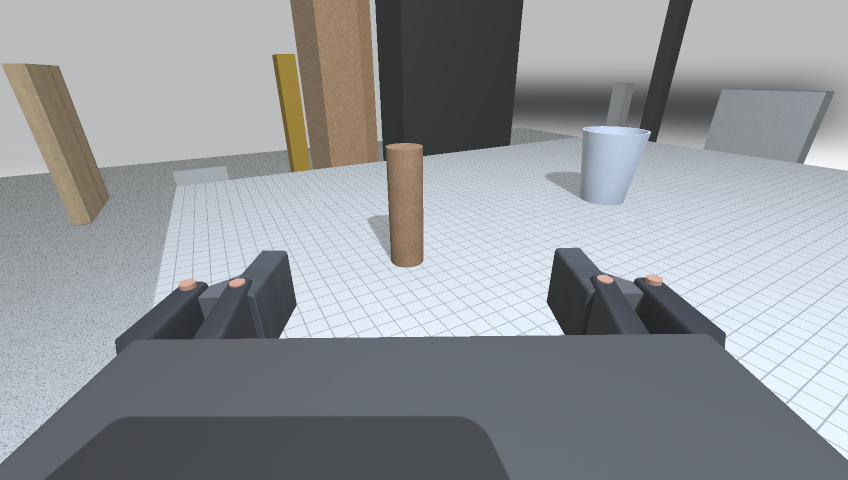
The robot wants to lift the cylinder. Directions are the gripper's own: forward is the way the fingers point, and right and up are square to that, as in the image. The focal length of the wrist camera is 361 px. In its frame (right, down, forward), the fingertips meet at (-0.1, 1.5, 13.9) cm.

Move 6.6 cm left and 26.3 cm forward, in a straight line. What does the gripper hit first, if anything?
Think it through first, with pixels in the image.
Path of the gripper's tip: (421, 277) to (357, 149)
Height above the table: 10.0 cm to 10.0 cm
After 20.4 cm, a finger hits the cylinder at (420, 175).
Answer: The cylinder

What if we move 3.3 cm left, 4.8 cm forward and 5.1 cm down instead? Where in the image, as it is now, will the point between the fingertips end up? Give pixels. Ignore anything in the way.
(363, 312)

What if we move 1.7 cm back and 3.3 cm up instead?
(421, 214)

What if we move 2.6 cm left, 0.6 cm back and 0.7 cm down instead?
(352, 303)

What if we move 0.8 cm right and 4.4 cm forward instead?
(437, 231)
